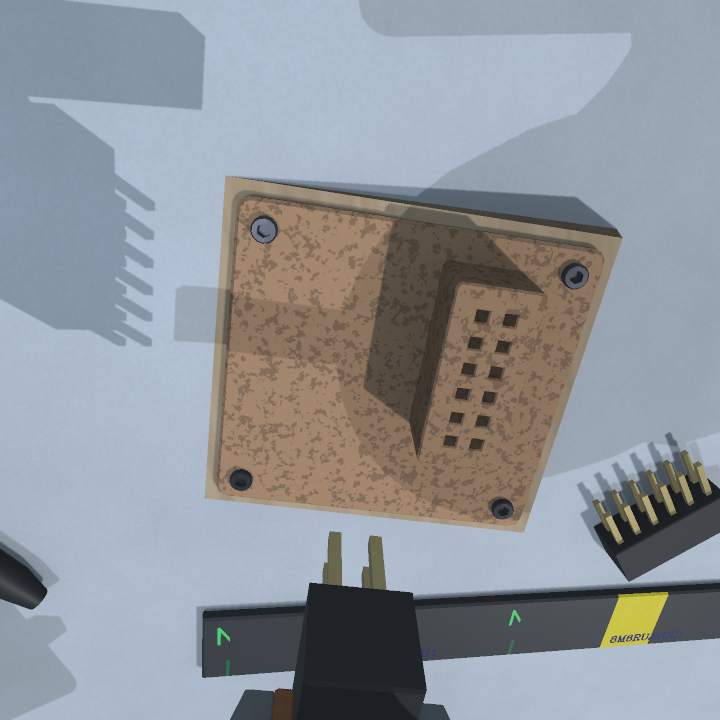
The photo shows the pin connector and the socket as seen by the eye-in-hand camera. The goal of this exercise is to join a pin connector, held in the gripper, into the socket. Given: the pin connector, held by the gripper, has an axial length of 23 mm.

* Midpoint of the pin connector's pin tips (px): (340,612)
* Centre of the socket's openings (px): (479,383)
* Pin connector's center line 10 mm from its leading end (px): (340,679)
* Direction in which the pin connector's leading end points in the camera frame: [-0.03, -0.40, 0.91]
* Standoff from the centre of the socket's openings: 37.0 mm
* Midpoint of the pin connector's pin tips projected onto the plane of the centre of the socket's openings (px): (340,459)
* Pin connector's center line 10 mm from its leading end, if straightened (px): (340,679)
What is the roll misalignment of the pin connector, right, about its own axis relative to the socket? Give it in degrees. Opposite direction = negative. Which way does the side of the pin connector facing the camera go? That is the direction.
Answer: 0
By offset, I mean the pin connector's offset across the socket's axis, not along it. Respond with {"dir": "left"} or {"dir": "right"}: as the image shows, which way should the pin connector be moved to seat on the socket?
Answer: {"dir": "right"}
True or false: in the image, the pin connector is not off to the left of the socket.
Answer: False
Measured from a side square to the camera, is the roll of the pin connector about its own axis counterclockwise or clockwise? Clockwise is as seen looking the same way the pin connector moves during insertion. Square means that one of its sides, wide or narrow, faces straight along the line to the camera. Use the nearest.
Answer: Clockwise
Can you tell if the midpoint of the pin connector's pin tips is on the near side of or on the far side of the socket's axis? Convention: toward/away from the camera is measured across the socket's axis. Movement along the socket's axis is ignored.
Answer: Far side
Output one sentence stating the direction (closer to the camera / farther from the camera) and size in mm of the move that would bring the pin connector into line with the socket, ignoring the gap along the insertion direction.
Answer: Move it 10.0 mm closer to the camera.
